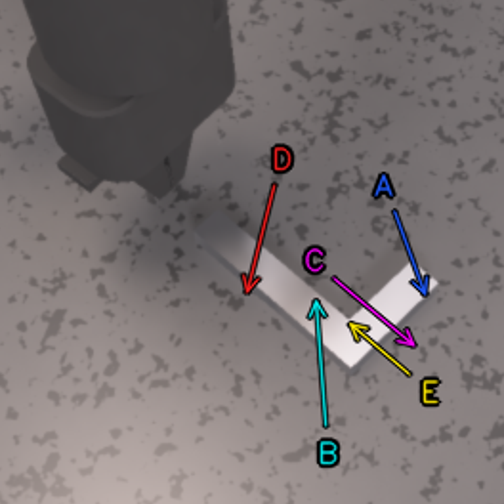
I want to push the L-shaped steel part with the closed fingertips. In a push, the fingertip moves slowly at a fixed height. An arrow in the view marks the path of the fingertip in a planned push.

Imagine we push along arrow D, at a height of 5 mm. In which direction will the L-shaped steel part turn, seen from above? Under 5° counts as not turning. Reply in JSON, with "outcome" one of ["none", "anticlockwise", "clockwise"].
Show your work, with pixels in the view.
The push goes from (274, 185) to (247, 291).
In the view, it goes mostly down.
The center of mass is at (314, 295).
The push's line passes left of the center of mass.
Pushing down, left of the center of mass, turns it counterclockwise.
Answer: {"outcome": "anticlockwise"}
